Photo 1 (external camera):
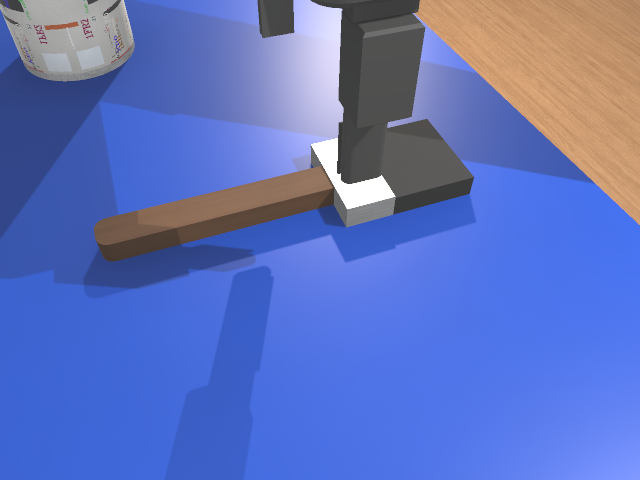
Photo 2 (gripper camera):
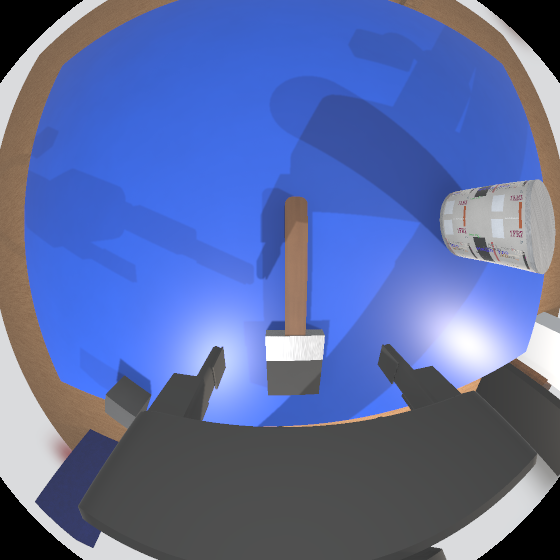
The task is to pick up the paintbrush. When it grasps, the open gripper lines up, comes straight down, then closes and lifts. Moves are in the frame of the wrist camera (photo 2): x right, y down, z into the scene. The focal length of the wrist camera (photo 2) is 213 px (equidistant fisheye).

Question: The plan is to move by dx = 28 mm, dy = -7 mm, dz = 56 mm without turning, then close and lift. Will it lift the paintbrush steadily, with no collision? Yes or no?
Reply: No

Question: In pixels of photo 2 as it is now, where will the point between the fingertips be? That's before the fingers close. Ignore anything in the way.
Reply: (328, 329)

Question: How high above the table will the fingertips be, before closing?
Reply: 5 mm

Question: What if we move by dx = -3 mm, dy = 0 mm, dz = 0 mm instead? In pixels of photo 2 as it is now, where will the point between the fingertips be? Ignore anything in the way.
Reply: (300, 359)

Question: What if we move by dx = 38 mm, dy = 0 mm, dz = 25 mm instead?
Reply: (349, 345)
